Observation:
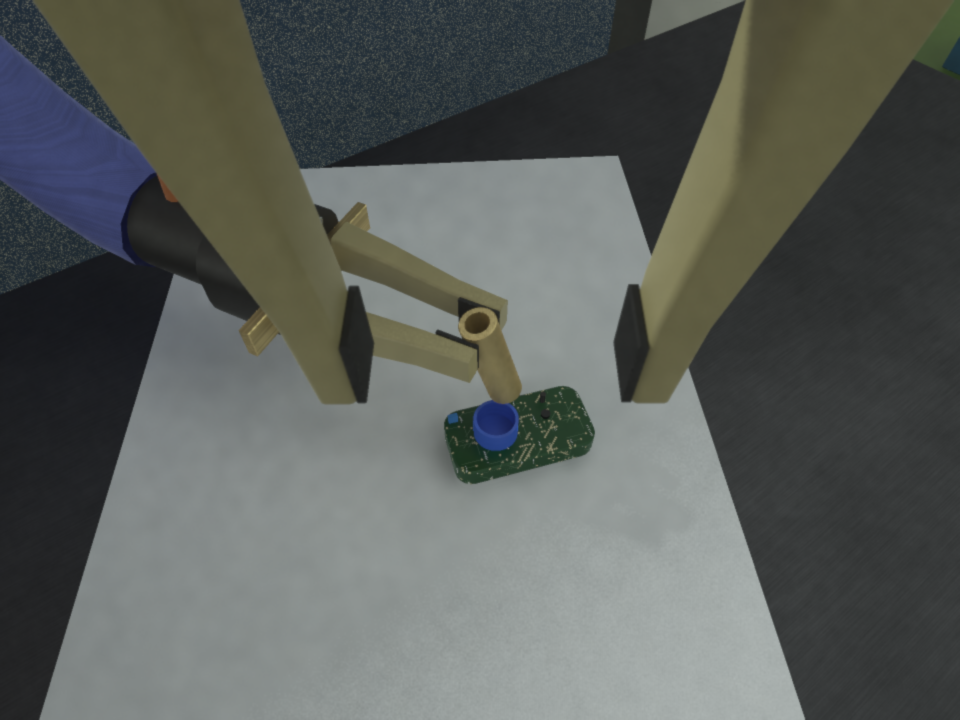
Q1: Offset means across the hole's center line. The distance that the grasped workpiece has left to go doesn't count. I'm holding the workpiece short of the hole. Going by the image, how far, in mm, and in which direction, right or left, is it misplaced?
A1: 3.9 mm, right

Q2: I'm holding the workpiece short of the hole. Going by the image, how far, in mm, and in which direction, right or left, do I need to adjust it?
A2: 3.9 mm, left

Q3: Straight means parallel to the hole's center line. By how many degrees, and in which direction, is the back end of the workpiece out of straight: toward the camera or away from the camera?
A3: 4.9°, toward the camera

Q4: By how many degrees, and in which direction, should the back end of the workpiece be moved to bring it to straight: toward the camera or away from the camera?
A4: 4.9°, away from the camera

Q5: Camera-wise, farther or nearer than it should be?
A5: Farther

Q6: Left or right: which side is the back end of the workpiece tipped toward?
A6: Left

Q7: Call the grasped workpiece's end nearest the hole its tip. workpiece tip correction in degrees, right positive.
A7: -13.7
